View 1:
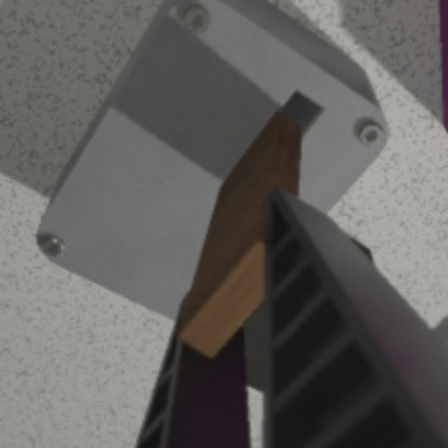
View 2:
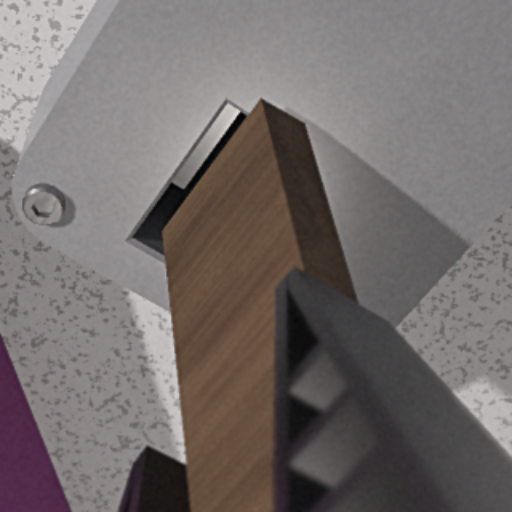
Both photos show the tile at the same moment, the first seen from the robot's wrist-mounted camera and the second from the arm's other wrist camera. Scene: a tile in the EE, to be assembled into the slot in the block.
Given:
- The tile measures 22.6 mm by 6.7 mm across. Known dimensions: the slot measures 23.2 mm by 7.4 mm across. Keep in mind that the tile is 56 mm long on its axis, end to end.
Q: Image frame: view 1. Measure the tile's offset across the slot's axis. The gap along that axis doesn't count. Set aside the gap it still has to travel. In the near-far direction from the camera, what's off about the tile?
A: It's too far from the camera.
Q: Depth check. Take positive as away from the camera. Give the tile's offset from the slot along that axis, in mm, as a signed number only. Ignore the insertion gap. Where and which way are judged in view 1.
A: +3
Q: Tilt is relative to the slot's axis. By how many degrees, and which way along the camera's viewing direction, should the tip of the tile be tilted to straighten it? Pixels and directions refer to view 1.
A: 6° toward the camera
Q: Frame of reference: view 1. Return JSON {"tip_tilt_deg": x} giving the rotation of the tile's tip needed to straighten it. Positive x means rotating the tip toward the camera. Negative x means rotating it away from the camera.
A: {"tip_tilt_deg": 6}
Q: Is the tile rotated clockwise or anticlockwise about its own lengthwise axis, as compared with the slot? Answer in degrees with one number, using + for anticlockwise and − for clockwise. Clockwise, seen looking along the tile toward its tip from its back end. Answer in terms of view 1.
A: 0
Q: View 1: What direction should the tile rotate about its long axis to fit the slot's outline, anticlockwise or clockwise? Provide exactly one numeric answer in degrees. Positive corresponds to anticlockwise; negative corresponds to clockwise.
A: 0
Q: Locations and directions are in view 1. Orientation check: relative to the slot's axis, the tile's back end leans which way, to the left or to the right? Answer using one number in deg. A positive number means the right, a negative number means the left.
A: -5
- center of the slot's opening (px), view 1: [277, 140]
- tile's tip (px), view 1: [260, 157]
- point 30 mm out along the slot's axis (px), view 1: [285, 214]
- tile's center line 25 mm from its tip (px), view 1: [250, 209]
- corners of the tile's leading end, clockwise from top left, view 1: [277, 110], [302, 127], [244, 202], [220, 186]
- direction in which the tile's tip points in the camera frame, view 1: [0.09, -0.51, 0.86]
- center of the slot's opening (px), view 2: [201, 189]
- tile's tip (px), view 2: [231, 177]
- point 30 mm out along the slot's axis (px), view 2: [195, 317]
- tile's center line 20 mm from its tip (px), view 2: [249, 272]
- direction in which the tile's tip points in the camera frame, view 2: [-0.11, -0.66, 0.74]
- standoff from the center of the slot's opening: 3 mm
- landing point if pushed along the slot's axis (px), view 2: [231, 168]
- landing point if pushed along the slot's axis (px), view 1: [259, 152]
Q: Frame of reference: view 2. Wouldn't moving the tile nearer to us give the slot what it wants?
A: No
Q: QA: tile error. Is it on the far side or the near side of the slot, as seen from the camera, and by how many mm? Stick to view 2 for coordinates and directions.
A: Near side, 3 mm
